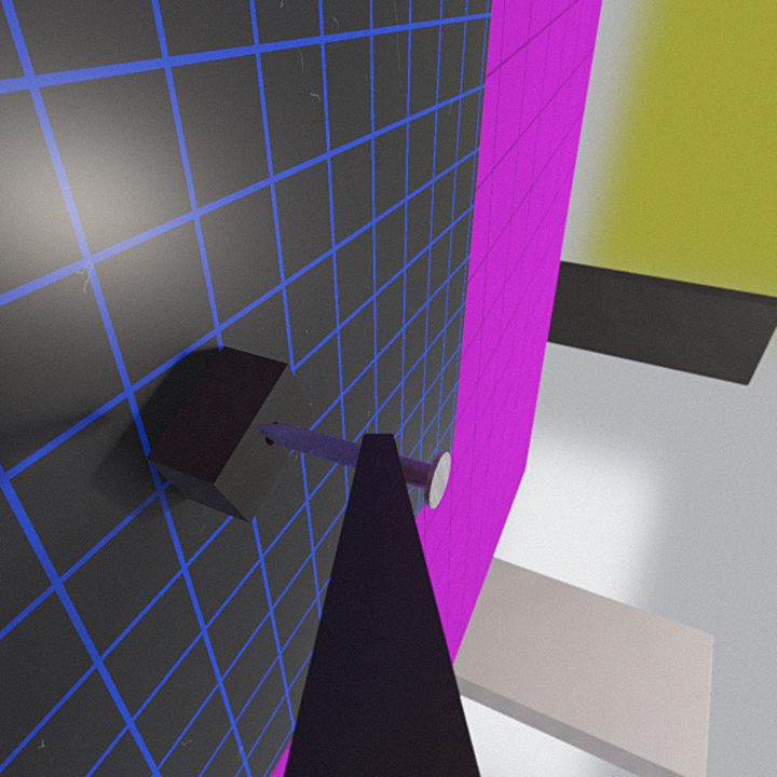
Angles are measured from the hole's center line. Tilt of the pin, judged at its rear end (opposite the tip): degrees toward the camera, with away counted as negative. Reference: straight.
1.5°

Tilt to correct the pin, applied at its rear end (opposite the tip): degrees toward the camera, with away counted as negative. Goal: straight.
-1.5°

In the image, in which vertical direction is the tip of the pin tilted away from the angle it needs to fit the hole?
Down

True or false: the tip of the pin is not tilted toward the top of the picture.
True

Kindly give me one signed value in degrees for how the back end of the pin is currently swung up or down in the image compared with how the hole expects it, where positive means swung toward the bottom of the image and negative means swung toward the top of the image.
-1.5°

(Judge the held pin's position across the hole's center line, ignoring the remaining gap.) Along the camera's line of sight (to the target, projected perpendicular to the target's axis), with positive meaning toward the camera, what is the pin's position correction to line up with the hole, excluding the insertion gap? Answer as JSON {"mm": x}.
{"mm": -12.7}
